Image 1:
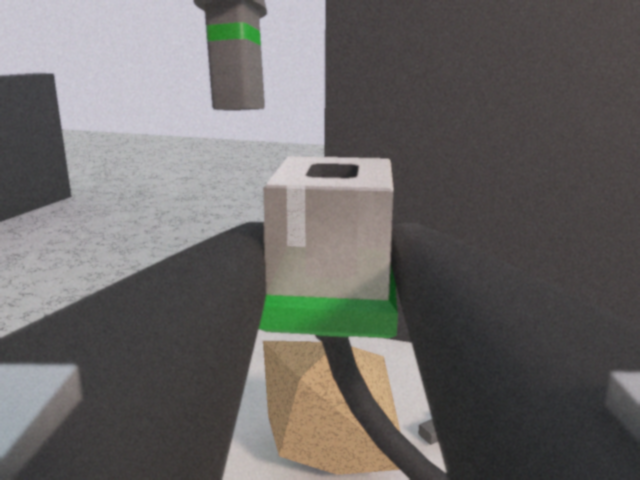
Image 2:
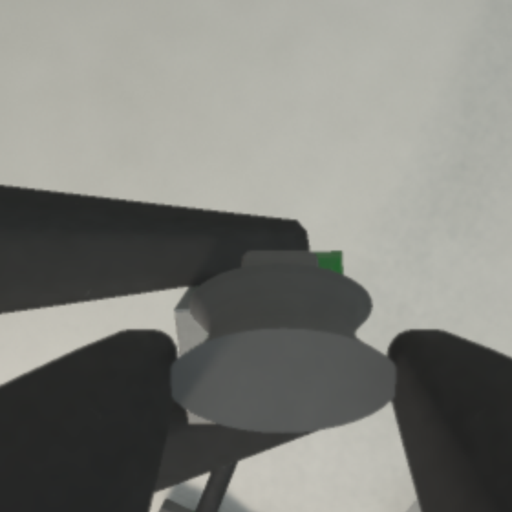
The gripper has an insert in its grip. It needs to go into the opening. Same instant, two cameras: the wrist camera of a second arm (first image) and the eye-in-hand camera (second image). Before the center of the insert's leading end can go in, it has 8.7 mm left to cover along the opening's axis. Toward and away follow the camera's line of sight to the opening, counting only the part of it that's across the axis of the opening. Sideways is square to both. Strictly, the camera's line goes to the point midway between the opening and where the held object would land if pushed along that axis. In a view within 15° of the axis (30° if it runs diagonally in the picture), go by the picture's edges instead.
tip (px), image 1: (239, 109)
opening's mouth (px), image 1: (333, 170)
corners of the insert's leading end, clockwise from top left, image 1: (211, 109), (249, 107), (265, 109), (230, 111)
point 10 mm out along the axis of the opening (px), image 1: (334, 107)
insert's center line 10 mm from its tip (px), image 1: (235, 48)
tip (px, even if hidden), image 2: (279, 275)
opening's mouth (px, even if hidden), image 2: (252, 366)
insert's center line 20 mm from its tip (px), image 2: (281, 313)
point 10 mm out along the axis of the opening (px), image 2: (241, 393)
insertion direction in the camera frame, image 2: [0.15, -0.40, 0.91]
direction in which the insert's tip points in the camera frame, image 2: [0.01, -0.33, 0.94]
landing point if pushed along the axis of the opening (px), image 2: (287, 256)
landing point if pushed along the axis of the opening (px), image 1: (241, 159)
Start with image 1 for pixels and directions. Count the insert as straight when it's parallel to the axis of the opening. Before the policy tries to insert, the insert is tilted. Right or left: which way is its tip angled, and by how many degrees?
Right, 2 degrees
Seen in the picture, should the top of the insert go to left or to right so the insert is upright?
right
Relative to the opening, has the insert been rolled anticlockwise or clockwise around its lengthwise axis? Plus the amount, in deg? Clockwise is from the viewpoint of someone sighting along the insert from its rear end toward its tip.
5° clockwise
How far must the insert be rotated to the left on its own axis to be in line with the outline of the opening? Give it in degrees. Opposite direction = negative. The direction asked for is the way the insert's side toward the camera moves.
-5
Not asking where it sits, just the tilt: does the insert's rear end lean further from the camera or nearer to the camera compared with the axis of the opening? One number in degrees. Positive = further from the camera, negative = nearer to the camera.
9
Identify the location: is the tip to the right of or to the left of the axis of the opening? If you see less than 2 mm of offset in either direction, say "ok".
left
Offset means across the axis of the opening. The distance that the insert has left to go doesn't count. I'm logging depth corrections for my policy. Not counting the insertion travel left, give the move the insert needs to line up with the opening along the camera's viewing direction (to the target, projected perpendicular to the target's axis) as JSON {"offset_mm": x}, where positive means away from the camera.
{"offset_mm": -9.2}
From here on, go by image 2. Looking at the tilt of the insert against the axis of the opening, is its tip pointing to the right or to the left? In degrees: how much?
6° left
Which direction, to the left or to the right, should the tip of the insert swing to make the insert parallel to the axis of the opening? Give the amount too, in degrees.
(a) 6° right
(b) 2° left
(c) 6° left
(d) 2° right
a
